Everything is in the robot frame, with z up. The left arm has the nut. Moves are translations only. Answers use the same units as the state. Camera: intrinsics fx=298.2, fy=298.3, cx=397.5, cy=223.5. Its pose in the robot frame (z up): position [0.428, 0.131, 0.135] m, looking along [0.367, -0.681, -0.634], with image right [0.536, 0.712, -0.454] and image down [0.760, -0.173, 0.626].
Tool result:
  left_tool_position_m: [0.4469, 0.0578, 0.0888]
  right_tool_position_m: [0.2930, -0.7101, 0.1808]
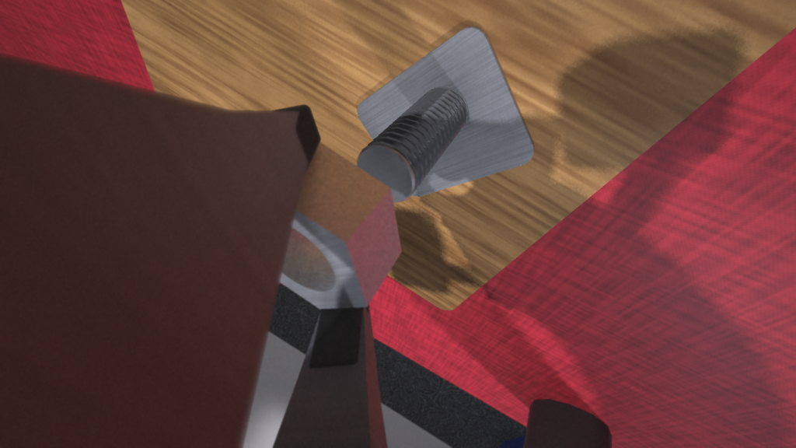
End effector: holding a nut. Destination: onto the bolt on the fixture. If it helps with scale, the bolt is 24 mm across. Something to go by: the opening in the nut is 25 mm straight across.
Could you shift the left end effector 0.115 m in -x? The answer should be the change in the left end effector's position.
[-0.1150, 0.0000, 0.0000]
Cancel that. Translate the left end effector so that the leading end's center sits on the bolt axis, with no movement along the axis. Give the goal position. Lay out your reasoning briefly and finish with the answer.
Now at [0.4469, 0.0578, 0.0888]
Move by [0.0031, 0.0002, 0.0000]
x: 0.4469 + 0.0031 = 0.4500
y: 0.0578 + 0.0002 = 0.0580
z: 0.0888 + 0.0000 = 0.0888
So: [0.4500, 0.0580, 0.0888]
